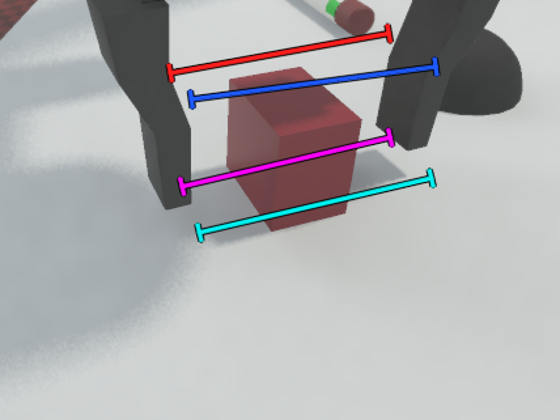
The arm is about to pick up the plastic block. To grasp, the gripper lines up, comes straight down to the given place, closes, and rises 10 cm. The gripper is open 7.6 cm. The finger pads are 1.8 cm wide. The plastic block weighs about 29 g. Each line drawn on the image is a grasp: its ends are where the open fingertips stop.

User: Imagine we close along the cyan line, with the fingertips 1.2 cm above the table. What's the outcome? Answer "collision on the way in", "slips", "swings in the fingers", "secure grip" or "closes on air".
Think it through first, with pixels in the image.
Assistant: Open fingertips: [199, 232] and [431, 178]
Way in: clear.
The fingers overlap it by 2.3 cm from their tips.
Width at the pads: 2.5 cm
Once gripped, the pads press on it head-on.
Weight: about 29 g
Center of mass: [286, 145], 1.7 cm horizontally from the middle of where it's gripped
The pads can hold that.
Answer: secure grip
